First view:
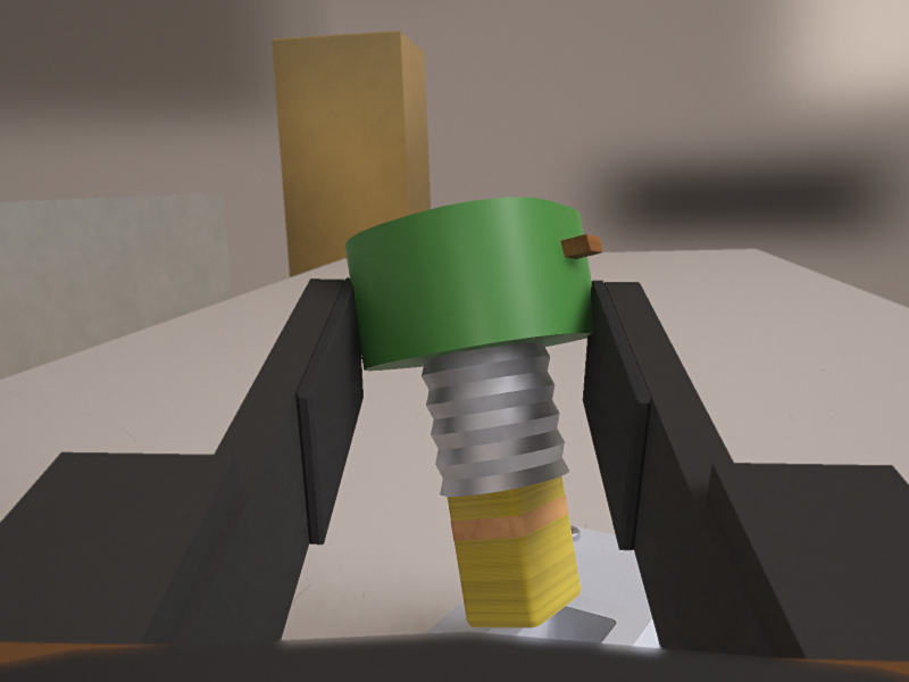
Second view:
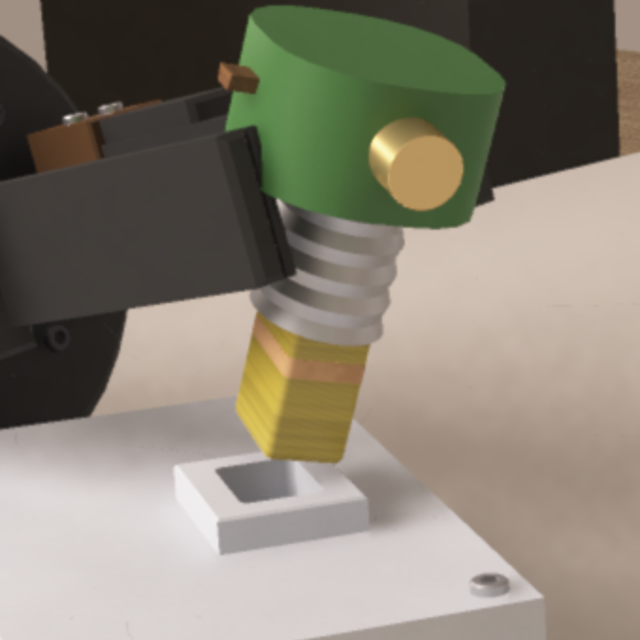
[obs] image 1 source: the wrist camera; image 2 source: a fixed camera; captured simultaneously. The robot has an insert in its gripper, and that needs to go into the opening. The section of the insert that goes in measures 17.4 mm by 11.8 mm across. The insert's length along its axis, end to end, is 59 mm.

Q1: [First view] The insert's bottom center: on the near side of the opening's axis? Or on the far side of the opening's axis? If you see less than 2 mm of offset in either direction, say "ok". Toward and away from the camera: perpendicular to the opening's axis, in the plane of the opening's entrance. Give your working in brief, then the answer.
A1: The first view: bottom at (526, 610), opening at (560, 637)
The second view: bottom at (287, 436), opening at (268, 479)
Let g be the gap along the axis, d the offset away from the first view's camera, and s the offset to the right in the first view
s ≈ -5.0 mm
In the first view it looks 3.7 mm out along the axis: 0.85 g + 0.52 d + 0.01 s = 3.7
In the second view it looks 5.9 mm out along the axis: 0.95 g - 0.24 d - 0.2 s = 5.9
Solving: g = 4.9 mm, d = -0.9 mm
Answer: ok
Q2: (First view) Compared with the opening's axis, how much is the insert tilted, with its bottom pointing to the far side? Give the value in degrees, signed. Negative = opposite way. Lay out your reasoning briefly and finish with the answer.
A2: If it were straight, the insert would be seen about 60° from end-on
It's seen about 75° from end-on
Its tail end leans 75 - 60 = 15° to the far side, so its bottom points to the near side
Answer: -15
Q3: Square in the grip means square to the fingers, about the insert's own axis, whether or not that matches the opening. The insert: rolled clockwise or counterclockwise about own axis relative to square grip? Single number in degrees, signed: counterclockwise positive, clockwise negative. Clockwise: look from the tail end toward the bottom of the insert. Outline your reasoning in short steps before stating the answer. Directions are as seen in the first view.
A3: Across its bottom, its midline runs from (494, 610) to (560, 609)
Square in the fingers, that would run from (489, 615) to (563, 604)
So it's rolled about 30° clockwise
Answer: -30
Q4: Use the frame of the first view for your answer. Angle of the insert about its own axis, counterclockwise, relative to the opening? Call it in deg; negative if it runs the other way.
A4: 3
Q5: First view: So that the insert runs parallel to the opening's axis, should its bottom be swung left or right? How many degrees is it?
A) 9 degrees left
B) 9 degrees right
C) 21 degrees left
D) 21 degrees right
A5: A
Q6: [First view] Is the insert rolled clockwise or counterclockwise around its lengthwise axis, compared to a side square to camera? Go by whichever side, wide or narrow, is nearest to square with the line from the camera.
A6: clockwise
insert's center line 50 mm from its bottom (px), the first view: (473, 285)
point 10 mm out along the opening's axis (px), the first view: (559, 576)
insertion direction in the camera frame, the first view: [0.04, 0.98, 0.19]
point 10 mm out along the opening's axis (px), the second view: (262, 412)
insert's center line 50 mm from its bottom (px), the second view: (363, 108)
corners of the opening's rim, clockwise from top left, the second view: (212, 468), (293, 456), (325, 491), (241, 504)
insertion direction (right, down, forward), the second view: [0.05, 0.96, 0.26]
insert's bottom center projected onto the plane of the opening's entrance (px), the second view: (289, 469)
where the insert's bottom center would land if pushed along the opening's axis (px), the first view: (527, 639)
